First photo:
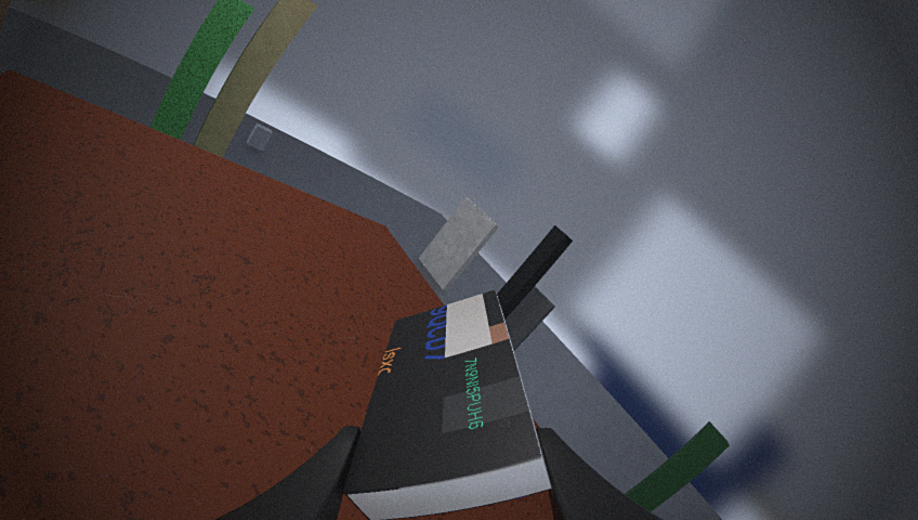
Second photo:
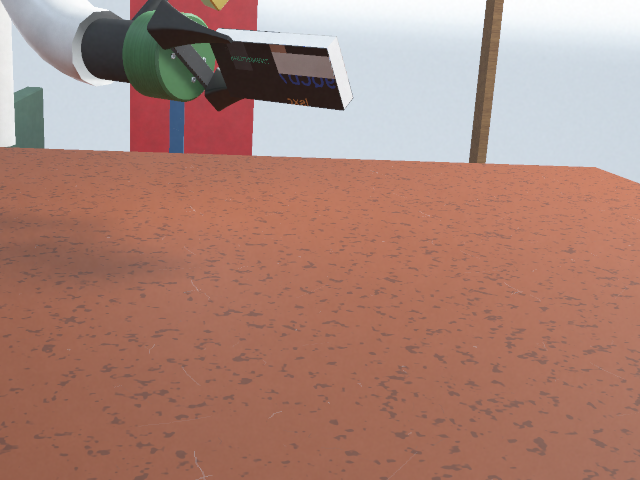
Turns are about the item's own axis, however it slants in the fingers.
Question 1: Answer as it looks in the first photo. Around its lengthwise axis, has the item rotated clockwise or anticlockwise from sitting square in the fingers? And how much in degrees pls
19 degrees anticlockwise

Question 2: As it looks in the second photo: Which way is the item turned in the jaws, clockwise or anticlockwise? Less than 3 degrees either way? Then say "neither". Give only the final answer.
Clockwise

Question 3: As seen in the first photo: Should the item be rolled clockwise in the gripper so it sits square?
Yes
